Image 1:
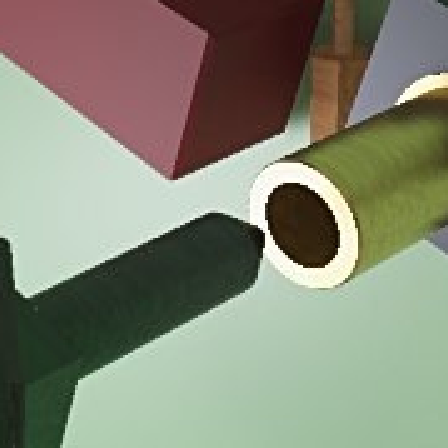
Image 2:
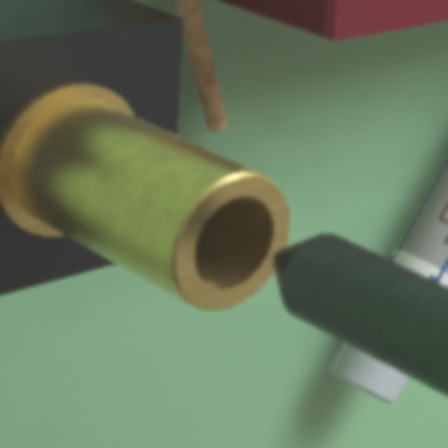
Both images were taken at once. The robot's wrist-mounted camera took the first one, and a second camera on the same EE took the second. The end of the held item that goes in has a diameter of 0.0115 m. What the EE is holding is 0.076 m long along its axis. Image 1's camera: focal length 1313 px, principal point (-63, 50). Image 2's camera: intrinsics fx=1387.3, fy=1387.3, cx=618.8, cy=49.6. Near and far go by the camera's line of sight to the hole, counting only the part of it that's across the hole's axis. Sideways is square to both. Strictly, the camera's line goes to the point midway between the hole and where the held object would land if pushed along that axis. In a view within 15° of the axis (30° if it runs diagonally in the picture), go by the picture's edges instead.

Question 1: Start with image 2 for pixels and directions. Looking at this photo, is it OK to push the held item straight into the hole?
No. Shift the held item 0.8 mm down in the image and 1.4 mm toward the camera. Then push it straight in.
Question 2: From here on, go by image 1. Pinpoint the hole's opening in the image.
(301, 225)
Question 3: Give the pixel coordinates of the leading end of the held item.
(258, 235)
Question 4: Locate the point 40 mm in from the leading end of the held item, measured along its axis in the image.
(40, 345)
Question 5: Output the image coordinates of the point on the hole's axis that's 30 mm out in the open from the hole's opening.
(151, 302)
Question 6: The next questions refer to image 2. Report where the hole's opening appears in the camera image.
(235, 242)
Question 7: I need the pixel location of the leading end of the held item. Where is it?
(280, 258)
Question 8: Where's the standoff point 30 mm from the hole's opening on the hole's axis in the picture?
(393, 322)
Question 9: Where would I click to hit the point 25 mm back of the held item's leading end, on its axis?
(416, 325)
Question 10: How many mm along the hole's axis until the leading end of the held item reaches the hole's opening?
7.3 mm
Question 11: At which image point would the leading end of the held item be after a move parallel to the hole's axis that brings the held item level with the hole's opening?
(245, 240)
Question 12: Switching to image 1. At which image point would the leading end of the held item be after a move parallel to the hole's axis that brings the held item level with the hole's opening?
(292, 218)
